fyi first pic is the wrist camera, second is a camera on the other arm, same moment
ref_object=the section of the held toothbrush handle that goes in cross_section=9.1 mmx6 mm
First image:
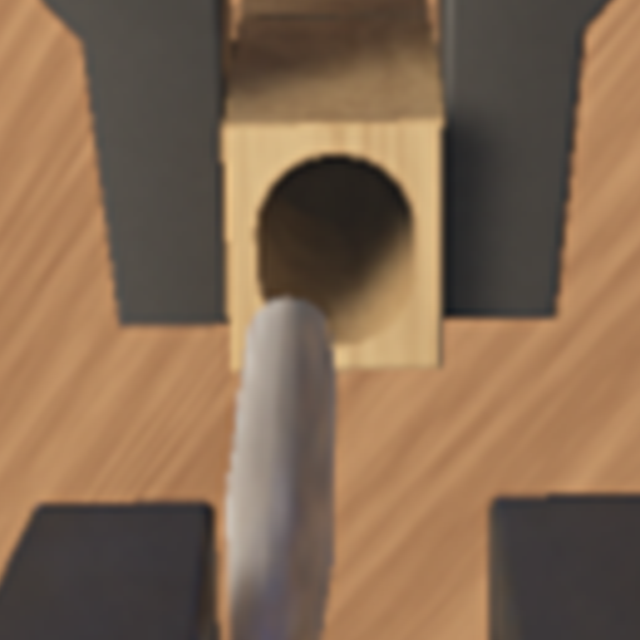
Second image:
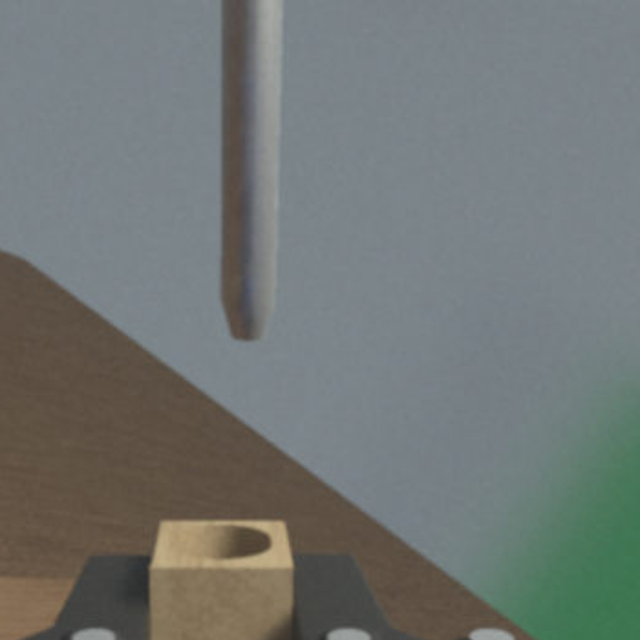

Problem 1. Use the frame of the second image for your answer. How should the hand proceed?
Tilt the held toothbrush handle's back end 4° away from the camera, pivoting on its leading end. Turn it 6° clockwise, as seen from its back end. Move the held toothbrush handle 3.1 mm left. Then push it straight in.
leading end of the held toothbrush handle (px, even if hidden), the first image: [292, 346]
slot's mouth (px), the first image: [335, 250]
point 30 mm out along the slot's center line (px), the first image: [335, 378]
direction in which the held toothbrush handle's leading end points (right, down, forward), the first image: [0.05, -0.40, 0.92]
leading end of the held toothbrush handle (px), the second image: [247, 336]
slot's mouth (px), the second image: [221, 541]
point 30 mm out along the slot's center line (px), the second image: [221, 293]
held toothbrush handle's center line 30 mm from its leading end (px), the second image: [251, 47]
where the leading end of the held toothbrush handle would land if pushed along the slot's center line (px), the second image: [245, 542]
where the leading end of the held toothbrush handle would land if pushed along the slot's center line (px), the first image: [296, 243]
